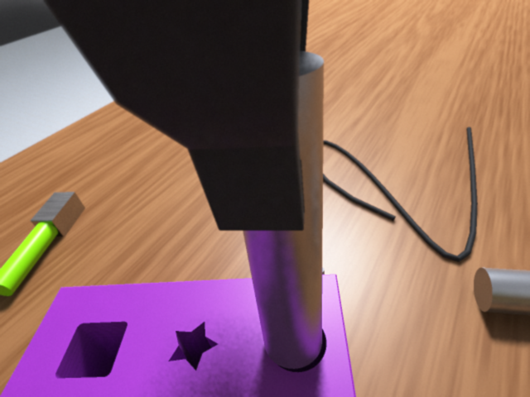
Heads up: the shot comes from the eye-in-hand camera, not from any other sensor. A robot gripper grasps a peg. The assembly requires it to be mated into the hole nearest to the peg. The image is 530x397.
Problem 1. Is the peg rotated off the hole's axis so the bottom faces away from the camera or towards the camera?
towards
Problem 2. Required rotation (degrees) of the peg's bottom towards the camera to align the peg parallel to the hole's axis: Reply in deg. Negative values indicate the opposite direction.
-4.8
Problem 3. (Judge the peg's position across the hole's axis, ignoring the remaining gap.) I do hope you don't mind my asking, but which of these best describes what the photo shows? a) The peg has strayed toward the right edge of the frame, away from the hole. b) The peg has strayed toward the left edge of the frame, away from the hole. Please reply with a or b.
b
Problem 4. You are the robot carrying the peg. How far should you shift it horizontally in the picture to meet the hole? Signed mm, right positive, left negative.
+1.5 mm
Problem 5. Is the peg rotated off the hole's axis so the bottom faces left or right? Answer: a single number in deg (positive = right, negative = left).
-0.9
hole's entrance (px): (296, 341)
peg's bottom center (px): (292, 339)
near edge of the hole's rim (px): (300, 372)
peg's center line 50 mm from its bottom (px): (284, 247)
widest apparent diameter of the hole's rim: 59 px
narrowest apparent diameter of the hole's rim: 58 px
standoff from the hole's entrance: 1.1 mm
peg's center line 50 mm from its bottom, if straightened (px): (282, 258)
